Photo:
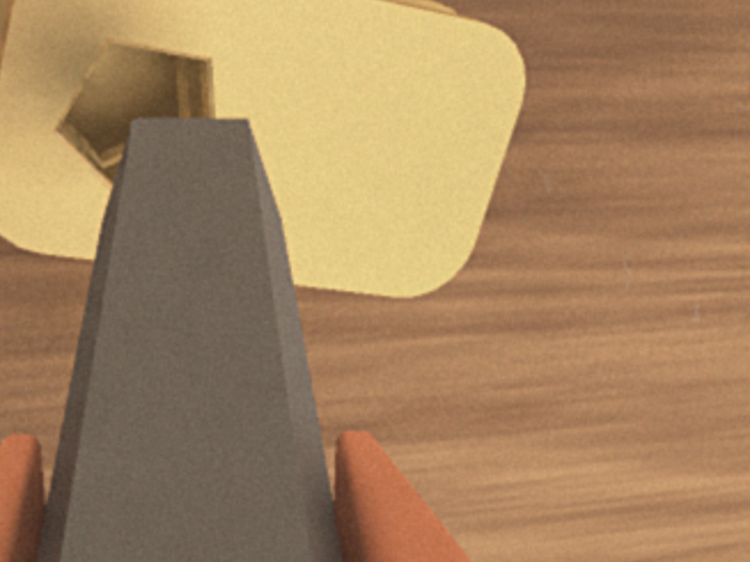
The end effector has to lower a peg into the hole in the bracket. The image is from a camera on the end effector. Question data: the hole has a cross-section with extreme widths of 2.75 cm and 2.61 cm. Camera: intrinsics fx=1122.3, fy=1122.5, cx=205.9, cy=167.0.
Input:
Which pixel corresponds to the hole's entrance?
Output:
x=143, y=119
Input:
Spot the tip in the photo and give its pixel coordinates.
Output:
x=191, y=191
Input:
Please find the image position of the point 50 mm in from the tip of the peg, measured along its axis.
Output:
x=190, y=380
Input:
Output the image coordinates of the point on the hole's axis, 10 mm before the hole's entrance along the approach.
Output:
x=157, y=138
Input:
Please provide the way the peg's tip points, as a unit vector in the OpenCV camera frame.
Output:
[-0.01, -0.35, 0.94]
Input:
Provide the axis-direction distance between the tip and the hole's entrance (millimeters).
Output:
33.0 mm
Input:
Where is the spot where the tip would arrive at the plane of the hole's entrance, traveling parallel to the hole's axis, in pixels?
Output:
x=141, y=122
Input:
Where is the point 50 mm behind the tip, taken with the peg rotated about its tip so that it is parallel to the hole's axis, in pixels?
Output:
x=318, y=366
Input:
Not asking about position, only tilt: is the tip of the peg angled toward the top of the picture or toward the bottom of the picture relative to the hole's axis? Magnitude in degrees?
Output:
Up, 1°
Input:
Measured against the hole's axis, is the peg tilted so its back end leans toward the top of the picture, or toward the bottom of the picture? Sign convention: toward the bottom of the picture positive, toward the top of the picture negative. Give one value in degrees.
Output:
+1
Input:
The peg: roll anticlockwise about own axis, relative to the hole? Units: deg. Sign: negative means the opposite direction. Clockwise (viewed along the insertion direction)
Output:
+15
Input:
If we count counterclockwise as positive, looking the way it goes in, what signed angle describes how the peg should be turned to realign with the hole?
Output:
-15°
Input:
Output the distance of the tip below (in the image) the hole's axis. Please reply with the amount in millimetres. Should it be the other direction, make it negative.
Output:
+0.4
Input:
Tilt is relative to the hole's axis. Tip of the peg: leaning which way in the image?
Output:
Right
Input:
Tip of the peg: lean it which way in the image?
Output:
Left
